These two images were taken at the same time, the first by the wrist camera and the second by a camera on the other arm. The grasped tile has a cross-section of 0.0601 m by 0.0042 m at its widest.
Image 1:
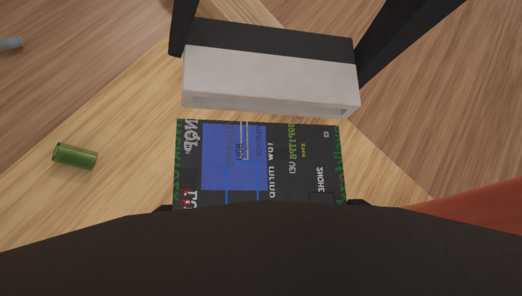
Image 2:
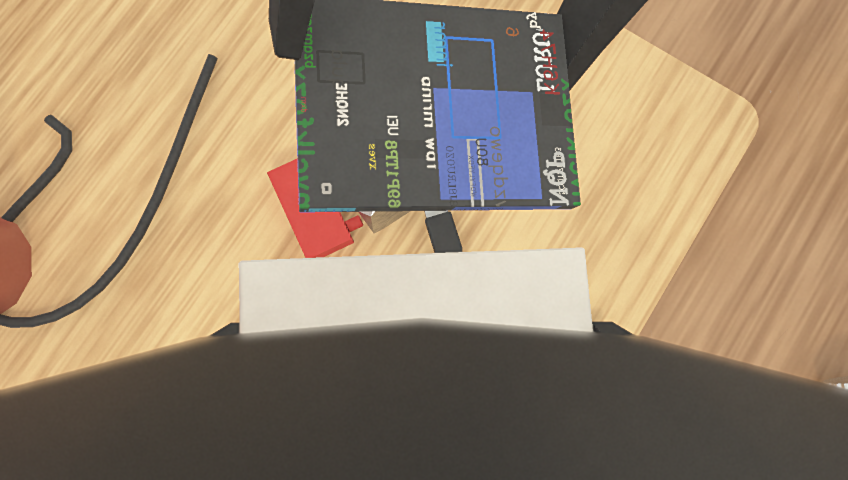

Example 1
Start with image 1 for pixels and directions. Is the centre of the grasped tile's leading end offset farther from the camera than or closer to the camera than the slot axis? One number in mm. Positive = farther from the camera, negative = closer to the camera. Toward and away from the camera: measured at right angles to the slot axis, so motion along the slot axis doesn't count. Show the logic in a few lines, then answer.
Image 1: leading end at (259, 124), slot at (272, 106)
Image 2: leading end at (446, 208), slot at (415, 257)
Let g be the gap along the axis, d the offset away from image 1's camera, and s the offset to the right in image 1
s ≈ -5.1 mm
In image 1 it looks 6.2 mm out along the axis: 0.9 g + 0.43 d + 0.01 s = 6.2
In image 2 it looks 9.8 mm out along the axis: 0.99 g - 0.1 d + 0.05 s = 9.8
Solving: g = 9.6 mm, d = -5.5 mm
Final answer: -5.5

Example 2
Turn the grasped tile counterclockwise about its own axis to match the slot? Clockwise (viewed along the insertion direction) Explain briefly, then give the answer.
Across its leading end, its midline runs from (177, 120) to (336, 127)
Matched to the slot, that would run from (177, 118) to (334, 129)
So it's rolled about 4° counterclockwise
Final answer: no

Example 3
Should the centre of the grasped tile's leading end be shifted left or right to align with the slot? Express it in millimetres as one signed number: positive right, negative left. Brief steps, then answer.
Leading end at (259, 124), slot at (272, 106)
Gap along the axis ≈ 9.6 mm
Pushed straight in, it lands at (259, 100)
Its miss has a component of 13.1 px left
Scale that way ≈ 2.58 px/mm
Offset = 13.1 / 2.58 = 5.1 mm
Final answer: +5.1

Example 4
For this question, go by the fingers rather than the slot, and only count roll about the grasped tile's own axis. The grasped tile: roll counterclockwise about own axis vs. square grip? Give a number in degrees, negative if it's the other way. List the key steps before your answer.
Across its leading end, its midline runs from (177, 120) to (336, 127)
Square in the fingers, that would run from (179, 126) to (340, 121)
So it's rolled about 11° clockwise
Final answer: -11
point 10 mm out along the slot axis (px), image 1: (273, 130)
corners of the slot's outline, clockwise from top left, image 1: (193, 96), (348, 109), (341, 115), (192, 103)
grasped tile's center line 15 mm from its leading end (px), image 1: (261, 162)
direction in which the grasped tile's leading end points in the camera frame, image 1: [-0.03, -0.94, 0.33]
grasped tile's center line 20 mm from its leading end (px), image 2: (440, 117)
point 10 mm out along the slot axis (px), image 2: (413, 211)
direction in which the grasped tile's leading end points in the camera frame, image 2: [0.06, 0.99, -0.14]
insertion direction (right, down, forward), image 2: [0.06, 0.99, -0.14]
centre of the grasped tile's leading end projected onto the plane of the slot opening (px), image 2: (449, 254)

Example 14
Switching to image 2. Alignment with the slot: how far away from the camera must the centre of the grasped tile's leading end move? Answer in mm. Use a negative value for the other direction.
+2.6

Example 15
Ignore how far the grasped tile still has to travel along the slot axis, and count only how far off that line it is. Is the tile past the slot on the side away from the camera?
No
